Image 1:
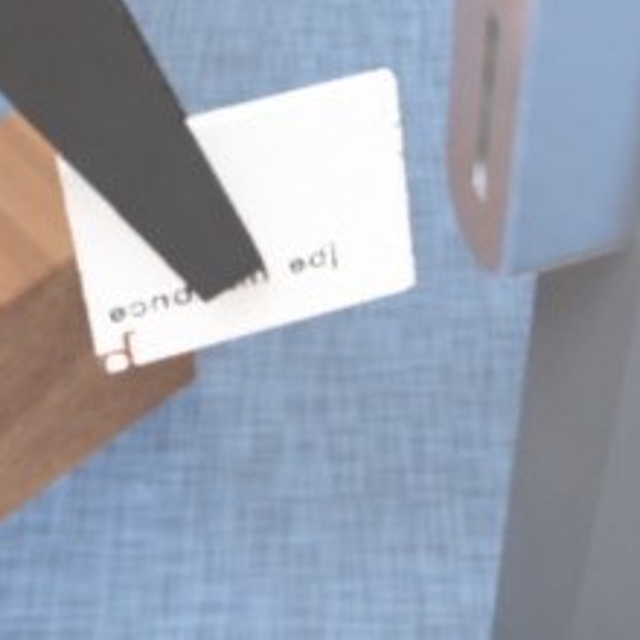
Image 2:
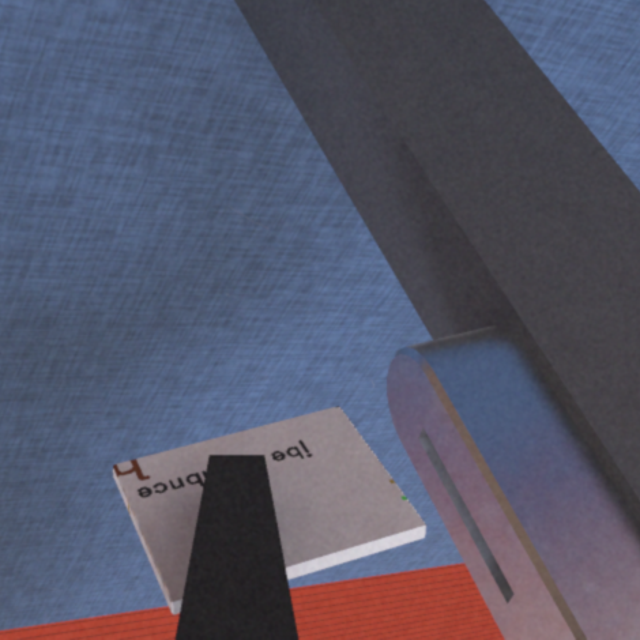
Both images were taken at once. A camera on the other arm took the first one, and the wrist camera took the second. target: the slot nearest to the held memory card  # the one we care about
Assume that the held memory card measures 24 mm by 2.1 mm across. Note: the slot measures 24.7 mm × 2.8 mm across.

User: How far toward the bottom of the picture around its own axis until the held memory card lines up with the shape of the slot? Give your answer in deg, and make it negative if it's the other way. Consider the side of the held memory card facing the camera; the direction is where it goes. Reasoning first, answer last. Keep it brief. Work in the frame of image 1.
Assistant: Across its leading end, its midline runs from x=391, y=74 to x=410, y=280
Matched to the slot, that would run from x=405, y=95 to x=398, y=257
So it's rolled about 17° toward the top of the picture
Answer: 17

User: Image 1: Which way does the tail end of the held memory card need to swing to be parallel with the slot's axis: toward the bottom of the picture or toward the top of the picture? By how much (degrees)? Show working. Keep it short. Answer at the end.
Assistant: Leading end at x=401, y=180
30 mm back along its center line: x=101, y=260
If it were straight, that would be at x=101, y=260
The difference has a component of 0.4 px toward the bottom of the picture
At about 10.72 px/mm, that's 0.4 / 10.72 = 0.0 mm
Its tail end leans asin(0.0 / 30) = 0° that way
Answer: 0°

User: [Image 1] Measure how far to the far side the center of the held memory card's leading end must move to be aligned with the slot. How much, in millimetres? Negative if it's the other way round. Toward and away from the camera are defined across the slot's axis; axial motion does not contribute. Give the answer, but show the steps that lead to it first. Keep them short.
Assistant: Image 1: leading end at x=401, y=180, slot at x=485, y=108
Image 2: leading end at x=380, y=467, slot at x=463, y=511
Let g be the gap along the axis, d the offset away from image 1's camera, and s the offset downward in image 1
s ≈ 4.7 mm
In image 1 it looks 9.7 mm out along the axis: 0.95 g + 0.3 d = 9.7
In image 2 it looks -8.2 mm across the axis (down is positive): -0.96 d - 0.28 s = -8.2
Solving: g = 7.9 mm, d = 7.2 mm
Answer: -7.2
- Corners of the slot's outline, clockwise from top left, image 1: x=487, y=3, x=499, y=23, x=483, y=202, x=473, y=182
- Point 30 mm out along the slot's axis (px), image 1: x=179, y=186
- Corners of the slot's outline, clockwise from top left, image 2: x=423, y=426, x=514, y=593, x=507, y=604, x=418, y=438
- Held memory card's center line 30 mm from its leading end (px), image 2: x=156, y=530
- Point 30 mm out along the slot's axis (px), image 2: x=241, y=576
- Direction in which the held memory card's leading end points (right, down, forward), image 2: [0.93, -0.21, 0.29]
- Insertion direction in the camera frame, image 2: [0.93, -0.20, 0.29]
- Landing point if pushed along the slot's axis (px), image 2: x=435, y=452
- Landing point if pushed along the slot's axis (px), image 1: x=477, y=160
